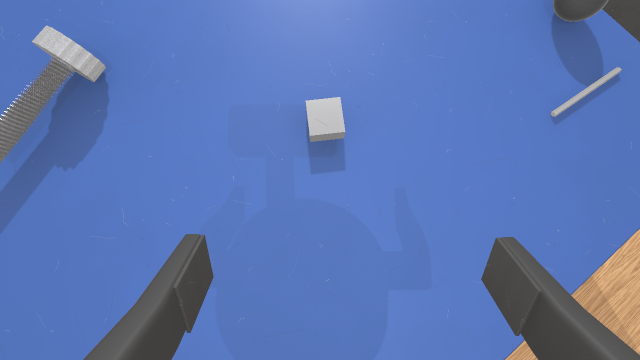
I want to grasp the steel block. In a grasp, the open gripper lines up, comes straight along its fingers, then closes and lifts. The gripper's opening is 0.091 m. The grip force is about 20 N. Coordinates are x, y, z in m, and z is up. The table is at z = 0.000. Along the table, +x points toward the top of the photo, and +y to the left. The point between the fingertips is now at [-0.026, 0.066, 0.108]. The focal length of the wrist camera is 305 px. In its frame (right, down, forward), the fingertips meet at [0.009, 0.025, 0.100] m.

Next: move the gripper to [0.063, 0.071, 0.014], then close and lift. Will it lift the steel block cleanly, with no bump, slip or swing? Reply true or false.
true
